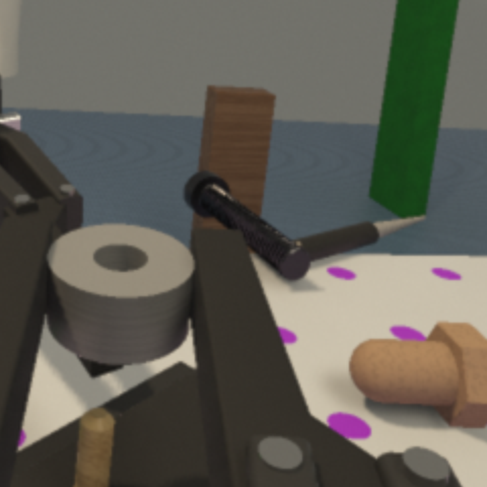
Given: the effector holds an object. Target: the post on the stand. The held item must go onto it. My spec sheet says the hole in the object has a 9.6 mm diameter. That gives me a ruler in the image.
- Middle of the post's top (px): (98, 412)
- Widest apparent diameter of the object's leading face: 143 px
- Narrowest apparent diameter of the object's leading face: 82 px
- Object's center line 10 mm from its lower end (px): (120, 269)
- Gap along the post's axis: 17.2 mm
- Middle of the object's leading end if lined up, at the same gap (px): (106, 323)
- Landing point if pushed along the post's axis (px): (109, 409)
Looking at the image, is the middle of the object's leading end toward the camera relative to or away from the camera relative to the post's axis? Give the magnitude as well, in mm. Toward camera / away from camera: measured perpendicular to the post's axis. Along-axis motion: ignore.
1.3 mm away
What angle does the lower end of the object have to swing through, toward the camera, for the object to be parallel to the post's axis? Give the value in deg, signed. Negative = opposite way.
5.0
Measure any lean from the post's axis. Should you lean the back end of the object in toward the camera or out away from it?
away
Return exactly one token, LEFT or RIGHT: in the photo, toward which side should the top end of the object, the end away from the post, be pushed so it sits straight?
RIGHT
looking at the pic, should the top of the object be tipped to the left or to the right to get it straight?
right
